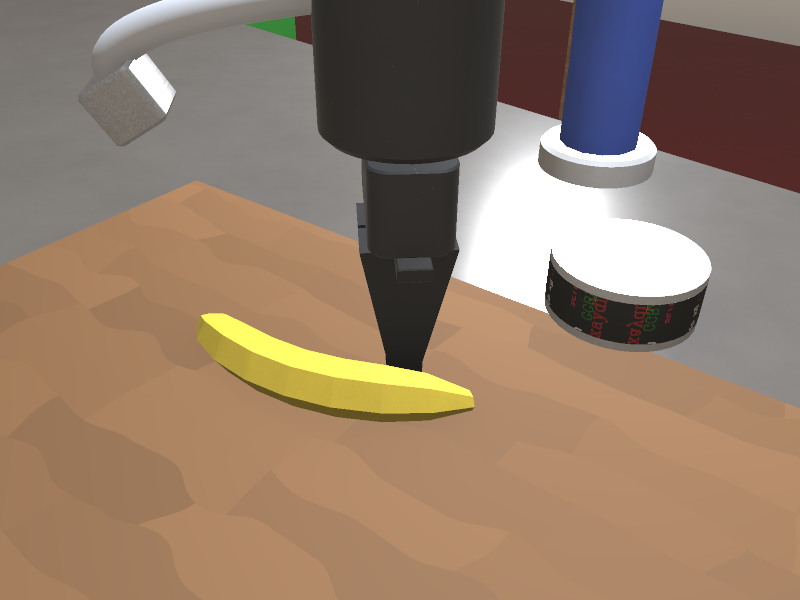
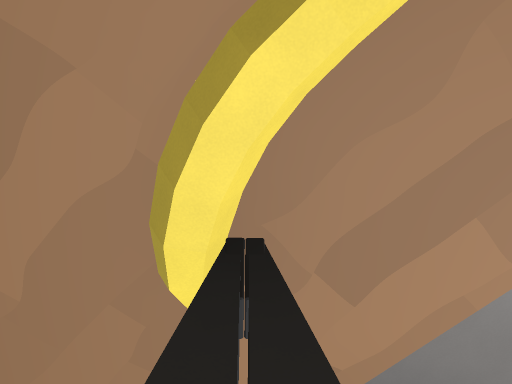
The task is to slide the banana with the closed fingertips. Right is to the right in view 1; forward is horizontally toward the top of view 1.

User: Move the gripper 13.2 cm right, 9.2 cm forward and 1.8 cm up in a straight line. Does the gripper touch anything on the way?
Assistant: Yes
